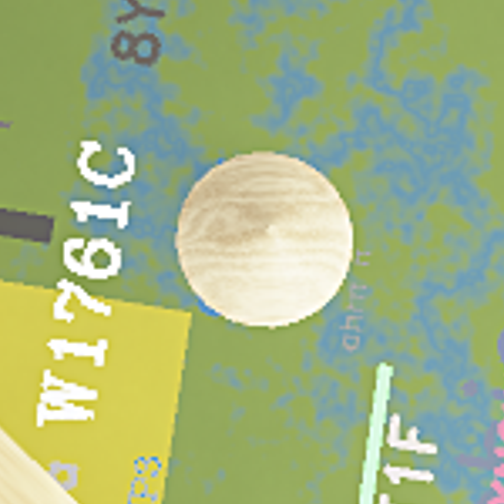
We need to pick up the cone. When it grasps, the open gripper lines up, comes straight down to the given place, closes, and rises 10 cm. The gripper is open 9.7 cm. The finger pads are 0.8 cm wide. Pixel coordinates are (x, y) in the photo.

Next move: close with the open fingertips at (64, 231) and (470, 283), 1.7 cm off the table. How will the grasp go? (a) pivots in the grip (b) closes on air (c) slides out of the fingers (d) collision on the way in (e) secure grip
b
